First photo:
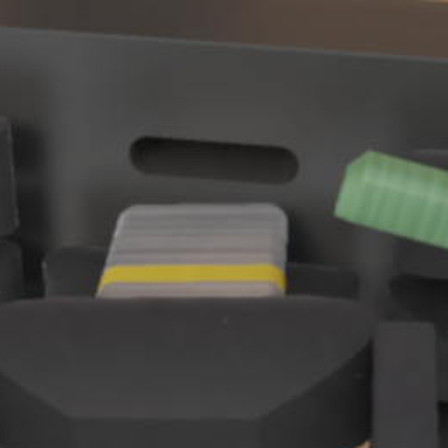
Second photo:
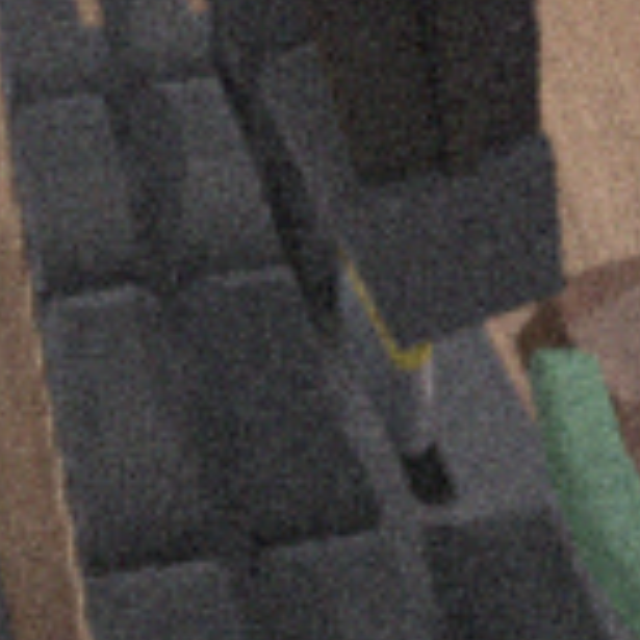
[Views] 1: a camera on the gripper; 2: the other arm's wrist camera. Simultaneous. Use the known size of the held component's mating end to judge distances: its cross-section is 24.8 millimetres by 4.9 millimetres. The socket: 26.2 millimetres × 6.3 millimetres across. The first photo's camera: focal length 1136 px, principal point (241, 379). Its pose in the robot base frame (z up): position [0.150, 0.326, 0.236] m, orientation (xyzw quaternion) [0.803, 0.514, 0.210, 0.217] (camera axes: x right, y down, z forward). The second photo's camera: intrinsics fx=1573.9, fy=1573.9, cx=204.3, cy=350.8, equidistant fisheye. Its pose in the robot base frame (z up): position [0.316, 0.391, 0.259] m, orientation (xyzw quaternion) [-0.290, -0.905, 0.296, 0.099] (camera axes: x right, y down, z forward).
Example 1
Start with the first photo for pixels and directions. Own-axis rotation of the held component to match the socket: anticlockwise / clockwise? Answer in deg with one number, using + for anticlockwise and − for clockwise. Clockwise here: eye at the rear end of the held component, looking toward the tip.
-4.3

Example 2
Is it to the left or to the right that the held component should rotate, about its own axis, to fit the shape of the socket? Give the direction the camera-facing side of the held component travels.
right

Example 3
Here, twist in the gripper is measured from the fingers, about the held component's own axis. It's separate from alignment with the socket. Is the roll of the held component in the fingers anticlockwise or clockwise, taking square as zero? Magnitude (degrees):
clockwise, 1.1 degrees

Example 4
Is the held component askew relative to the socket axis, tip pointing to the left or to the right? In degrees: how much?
left, 4.1 degrees

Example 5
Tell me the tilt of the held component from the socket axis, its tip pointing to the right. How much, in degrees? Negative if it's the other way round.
-4.1

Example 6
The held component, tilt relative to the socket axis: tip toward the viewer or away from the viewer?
toward

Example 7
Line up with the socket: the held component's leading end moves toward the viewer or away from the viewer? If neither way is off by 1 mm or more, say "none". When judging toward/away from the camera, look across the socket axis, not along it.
toward

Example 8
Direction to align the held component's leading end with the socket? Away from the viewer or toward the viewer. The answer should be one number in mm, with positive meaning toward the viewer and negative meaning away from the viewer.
5
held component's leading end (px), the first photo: (203, 218)
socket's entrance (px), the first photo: (213, 160)
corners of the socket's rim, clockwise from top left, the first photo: (129, 134), (299, 147), (296, 186), (130, 173)
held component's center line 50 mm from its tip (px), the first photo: (167, 441)
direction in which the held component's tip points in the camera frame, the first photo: [0.06, -0.61, 0.79]
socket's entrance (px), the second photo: (414, 442)
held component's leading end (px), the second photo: (385, 393)
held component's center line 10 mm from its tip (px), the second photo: (384, 341)
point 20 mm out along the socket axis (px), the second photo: (422, 333)
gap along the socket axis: 10 mm
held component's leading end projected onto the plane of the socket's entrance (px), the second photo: (382, 447)
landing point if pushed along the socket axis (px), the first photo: (212, 189)
